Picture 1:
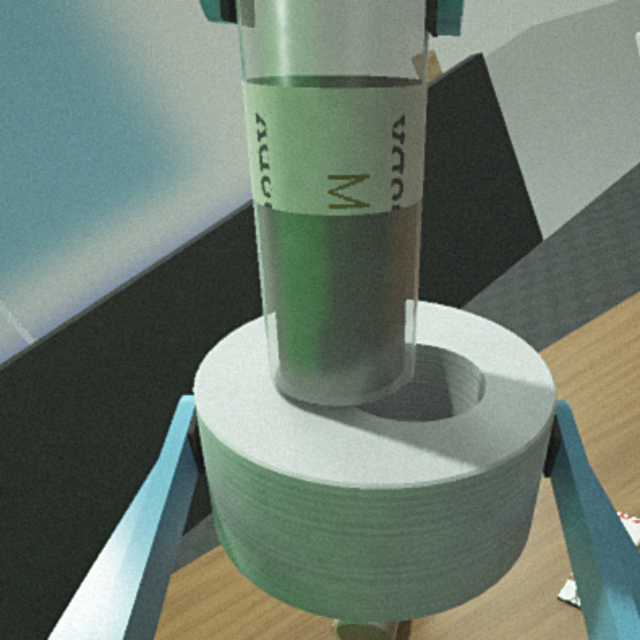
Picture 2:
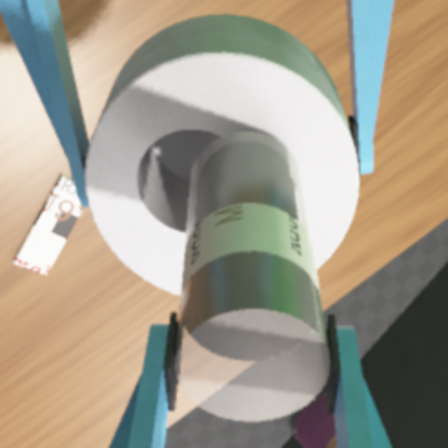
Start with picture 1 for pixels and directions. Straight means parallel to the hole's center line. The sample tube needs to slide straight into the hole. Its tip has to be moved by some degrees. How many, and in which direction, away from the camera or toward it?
2 degrees, away from the camera.
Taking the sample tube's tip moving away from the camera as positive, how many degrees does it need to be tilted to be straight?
2°
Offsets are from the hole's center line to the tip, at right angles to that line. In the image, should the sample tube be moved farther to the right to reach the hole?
Yes
